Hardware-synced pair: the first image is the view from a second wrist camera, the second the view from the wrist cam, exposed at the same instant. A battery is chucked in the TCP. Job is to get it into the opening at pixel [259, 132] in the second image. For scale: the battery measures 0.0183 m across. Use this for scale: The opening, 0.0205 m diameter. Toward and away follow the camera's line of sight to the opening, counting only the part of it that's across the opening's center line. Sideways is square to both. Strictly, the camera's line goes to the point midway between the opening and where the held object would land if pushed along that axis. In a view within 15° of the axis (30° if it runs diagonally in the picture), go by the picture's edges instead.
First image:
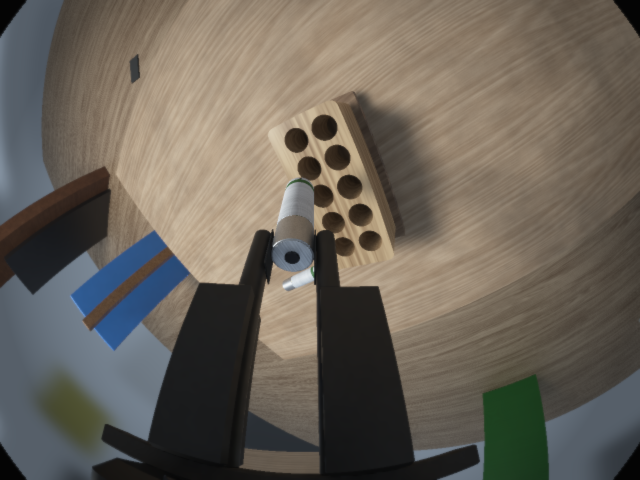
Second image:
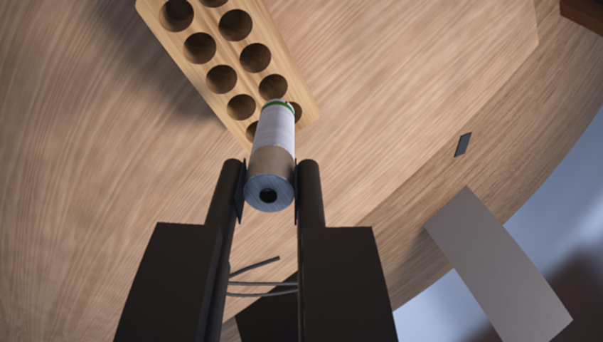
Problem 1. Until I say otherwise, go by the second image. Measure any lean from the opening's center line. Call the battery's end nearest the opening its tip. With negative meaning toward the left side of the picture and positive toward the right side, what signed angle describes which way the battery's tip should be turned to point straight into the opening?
-16°
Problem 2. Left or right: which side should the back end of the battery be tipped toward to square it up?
Right
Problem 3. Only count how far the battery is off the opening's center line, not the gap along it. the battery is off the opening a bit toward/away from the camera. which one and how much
toward, 34.4 mm
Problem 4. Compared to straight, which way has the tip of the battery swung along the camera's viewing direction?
Away from the camera
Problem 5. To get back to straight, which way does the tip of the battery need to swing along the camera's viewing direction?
Toward the camera
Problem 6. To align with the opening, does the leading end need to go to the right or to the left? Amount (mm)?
left, 15.1 mm
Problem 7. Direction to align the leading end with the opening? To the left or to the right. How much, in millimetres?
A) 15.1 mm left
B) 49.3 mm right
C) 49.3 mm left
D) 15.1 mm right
A
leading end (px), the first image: [299, 190]
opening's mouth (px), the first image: [324, 127]
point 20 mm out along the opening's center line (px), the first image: [315, 129]
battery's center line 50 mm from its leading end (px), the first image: [294, 235]
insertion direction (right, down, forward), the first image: [0.30, -0.50, 0.82]
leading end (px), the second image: [277, 114]
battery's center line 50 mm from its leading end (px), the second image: [271, 169]
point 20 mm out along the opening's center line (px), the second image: [265, 148]
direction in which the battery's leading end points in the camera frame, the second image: [-0.02, -0.60, 0.80]
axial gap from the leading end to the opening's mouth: 41.3 mm
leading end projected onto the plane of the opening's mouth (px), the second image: [260, 84]
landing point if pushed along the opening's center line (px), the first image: [319, 174]
